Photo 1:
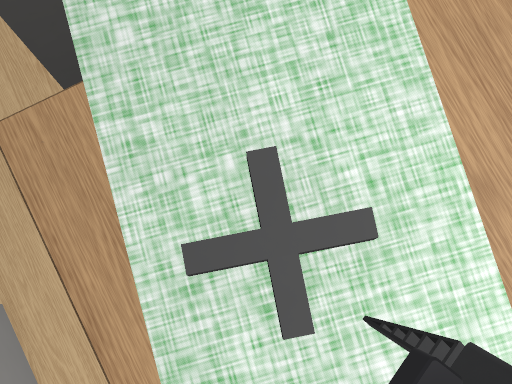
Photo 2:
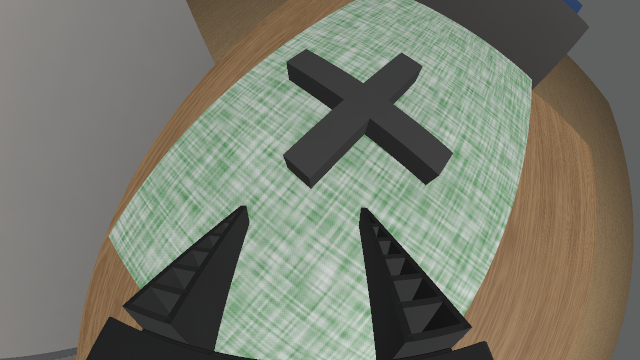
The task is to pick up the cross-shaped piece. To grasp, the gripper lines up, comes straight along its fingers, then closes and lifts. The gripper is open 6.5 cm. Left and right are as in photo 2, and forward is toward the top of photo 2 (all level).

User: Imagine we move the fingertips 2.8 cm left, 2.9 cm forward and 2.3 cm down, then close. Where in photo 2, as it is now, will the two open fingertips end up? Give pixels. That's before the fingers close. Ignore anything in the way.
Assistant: (225, 179) and (312, 180)

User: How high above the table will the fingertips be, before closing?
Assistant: 0.9 cm

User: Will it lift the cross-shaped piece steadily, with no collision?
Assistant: No.

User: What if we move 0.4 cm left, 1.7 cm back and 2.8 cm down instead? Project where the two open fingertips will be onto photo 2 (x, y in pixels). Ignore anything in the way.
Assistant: (253, 245) and (347, 247)

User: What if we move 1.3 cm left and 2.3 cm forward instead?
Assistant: (232, 178) and (336, 179)
